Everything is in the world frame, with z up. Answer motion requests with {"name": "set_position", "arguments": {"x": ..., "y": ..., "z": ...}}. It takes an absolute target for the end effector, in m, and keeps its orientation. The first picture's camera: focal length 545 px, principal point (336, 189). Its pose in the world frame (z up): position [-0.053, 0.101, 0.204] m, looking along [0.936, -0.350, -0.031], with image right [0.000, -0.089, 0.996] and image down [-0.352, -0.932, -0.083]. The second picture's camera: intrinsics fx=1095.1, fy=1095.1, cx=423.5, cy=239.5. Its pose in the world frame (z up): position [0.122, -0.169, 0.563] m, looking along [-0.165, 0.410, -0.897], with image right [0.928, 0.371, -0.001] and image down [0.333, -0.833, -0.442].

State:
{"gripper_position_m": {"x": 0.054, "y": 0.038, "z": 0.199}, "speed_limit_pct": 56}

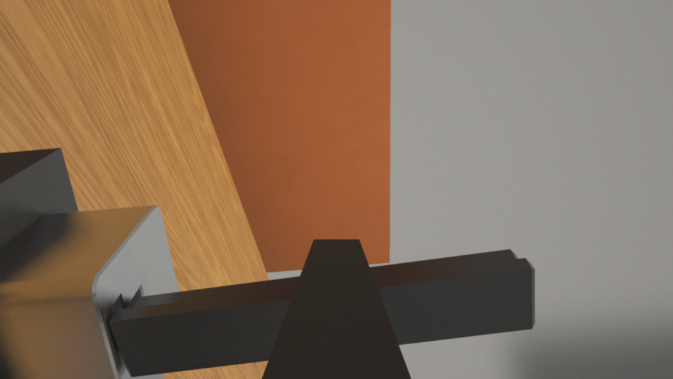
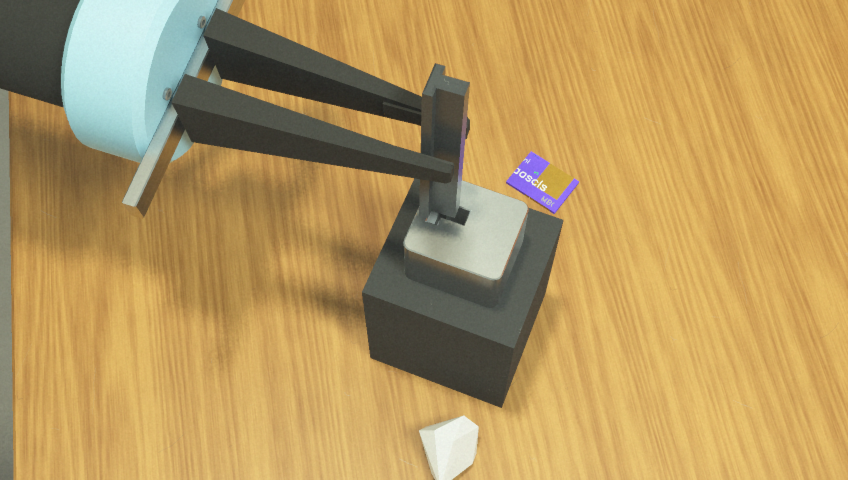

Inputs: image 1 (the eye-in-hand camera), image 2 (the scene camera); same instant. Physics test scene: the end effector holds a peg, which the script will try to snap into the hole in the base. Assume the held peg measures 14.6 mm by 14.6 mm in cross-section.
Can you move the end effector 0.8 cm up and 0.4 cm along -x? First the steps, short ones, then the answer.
Now at {"x": 0.054, "y": 0.038, "z": 0.199}
Move by {"x": -0.004, "y": 0.000, "z": 0.008}
x: 0.054 - 0.004 = 0.050
y: 0.038 + 0.000 = 0.038
z: 0.199 + 0.008 = 0.207
Final answer: {"name": "set_position", "arguments": {"x": 0.050, "y": 0.038, "z": 0.207}}
